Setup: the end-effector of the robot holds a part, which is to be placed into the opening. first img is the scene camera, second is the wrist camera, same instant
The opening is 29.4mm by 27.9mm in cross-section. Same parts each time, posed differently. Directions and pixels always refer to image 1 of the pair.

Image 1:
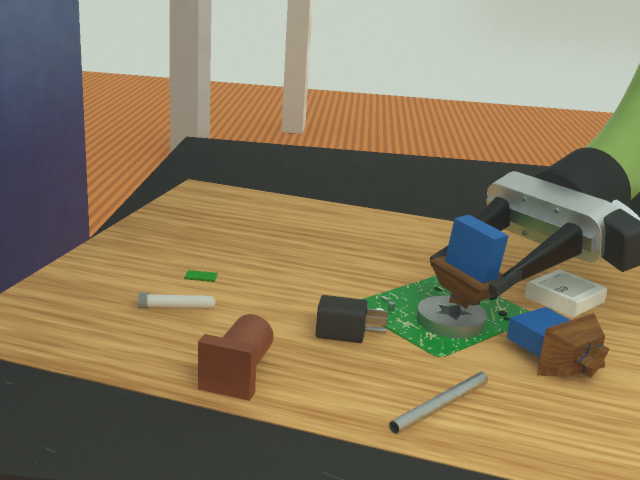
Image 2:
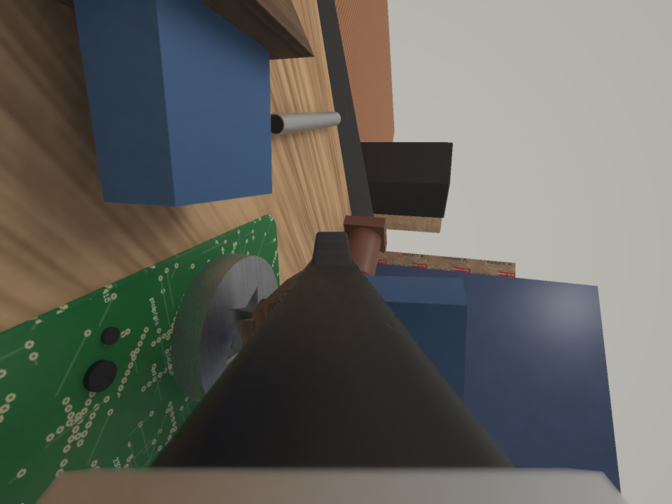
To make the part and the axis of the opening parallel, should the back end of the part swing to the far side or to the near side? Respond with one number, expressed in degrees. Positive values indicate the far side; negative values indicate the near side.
3
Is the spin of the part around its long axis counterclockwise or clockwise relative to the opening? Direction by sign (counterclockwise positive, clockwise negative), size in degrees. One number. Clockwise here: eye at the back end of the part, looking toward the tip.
0
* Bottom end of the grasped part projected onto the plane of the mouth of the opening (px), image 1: (461, 309)

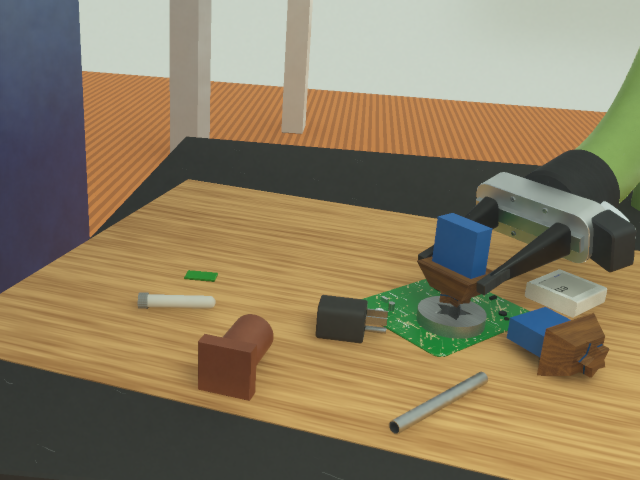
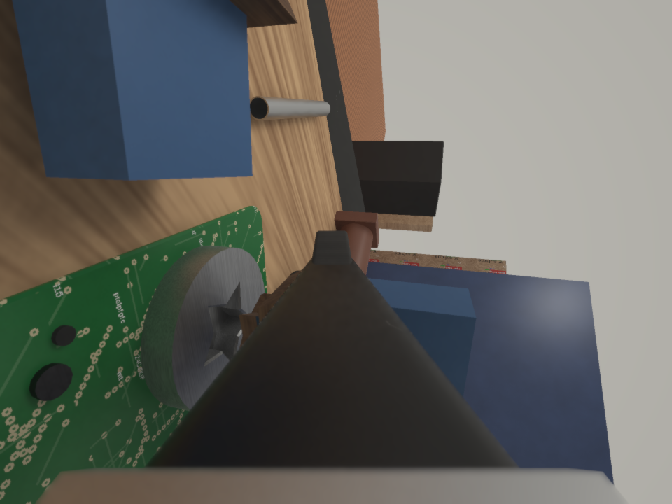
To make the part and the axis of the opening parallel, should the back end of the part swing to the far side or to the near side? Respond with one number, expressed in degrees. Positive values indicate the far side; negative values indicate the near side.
0
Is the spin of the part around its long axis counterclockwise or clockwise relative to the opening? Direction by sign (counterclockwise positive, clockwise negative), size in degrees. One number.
0
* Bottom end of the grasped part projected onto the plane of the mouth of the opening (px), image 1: (452, 310)
